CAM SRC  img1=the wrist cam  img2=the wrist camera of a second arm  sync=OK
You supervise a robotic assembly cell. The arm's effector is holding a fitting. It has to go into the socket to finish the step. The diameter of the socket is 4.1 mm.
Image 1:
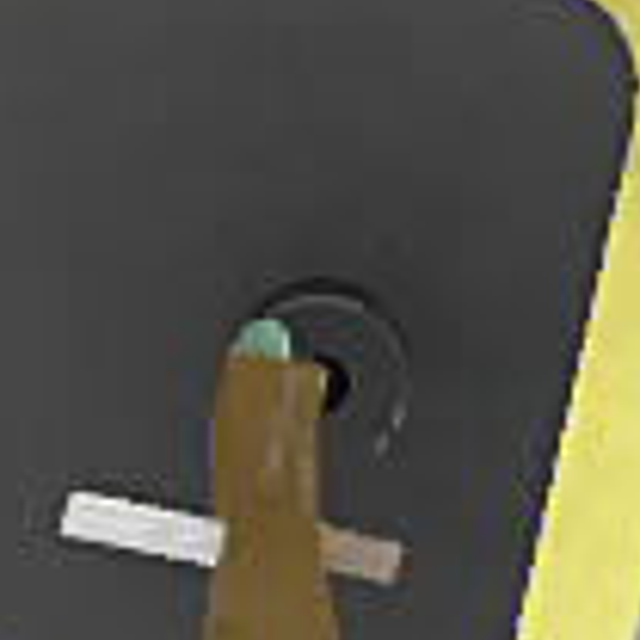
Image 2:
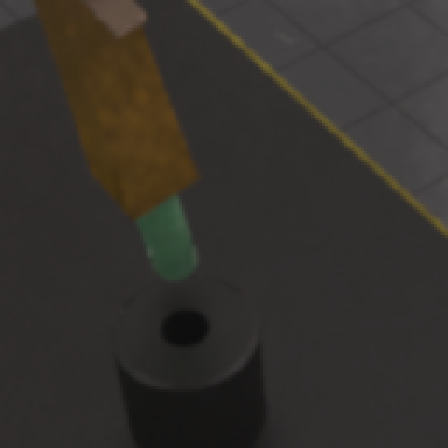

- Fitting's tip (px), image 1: (264, 345)
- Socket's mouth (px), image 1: (320, 384)
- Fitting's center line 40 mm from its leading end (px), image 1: (264, 573)
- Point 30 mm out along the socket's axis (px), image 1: (312, 460)
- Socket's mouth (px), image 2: (185, 328)
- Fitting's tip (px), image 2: (175, 262)
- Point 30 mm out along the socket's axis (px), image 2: (143, 37)
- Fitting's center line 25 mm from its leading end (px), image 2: (104, 60)
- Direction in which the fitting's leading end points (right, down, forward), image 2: [0.11, 0.54, 0.84]
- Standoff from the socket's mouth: 2.8 mm
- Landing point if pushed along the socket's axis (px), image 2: (179, 285)
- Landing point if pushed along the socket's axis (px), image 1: (266, 339)
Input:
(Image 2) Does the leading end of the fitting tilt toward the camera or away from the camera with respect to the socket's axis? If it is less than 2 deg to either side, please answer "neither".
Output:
Away
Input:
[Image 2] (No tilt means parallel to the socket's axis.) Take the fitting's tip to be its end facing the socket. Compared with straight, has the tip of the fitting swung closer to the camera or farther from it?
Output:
farther
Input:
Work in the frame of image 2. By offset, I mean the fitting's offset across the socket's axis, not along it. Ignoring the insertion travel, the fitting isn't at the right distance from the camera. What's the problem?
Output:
It's too far from the camera.
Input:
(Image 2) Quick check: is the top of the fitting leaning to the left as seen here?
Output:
Yes.
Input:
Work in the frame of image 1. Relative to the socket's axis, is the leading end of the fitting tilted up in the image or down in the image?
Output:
Up
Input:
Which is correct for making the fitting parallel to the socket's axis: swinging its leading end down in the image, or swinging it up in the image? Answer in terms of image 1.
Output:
Down
